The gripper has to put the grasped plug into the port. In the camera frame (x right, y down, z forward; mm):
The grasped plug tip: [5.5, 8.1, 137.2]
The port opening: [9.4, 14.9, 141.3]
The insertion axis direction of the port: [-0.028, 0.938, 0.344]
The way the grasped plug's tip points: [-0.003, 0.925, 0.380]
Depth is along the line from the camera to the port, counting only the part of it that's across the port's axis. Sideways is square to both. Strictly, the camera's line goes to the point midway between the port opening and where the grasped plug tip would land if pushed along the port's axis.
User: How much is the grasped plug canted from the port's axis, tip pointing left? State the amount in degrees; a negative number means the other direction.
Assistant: -1
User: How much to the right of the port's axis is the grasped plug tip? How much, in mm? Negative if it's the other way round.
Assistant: -4.0
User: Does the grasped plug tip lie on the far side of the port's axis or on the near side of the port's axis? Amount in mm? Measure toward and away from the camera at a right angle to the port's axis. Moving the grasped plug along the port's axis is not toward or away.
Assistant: near side, 1.7 mm
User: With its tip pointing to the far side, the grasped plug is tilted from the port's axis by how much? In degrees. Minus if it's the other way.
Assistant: +2
